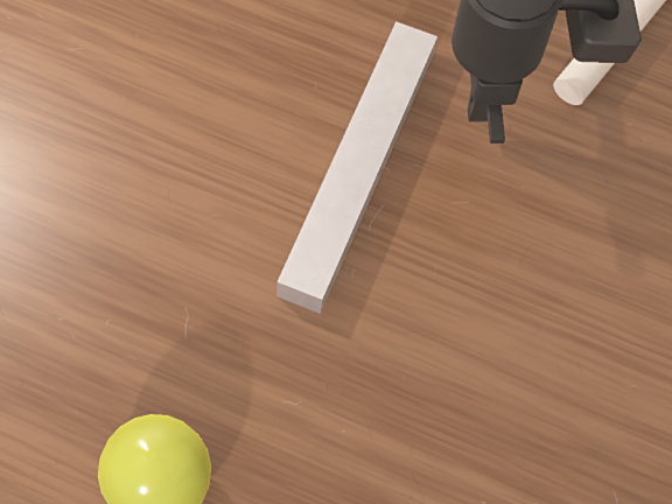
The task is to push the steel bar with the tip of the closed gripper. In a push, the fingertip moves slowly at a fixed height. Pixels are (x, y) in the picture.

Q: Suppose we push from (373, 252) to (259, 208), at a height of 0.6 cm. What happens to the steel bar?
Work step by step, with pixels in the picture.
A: In the picture, it goes mostly left.
The center of mass is at (359, 162).
The push's line passes below the center of mass.
Pushing left, below the center of mass, turns it clockwise.
Answer: It slides, and turns clockwise by about 35° (seen from above).
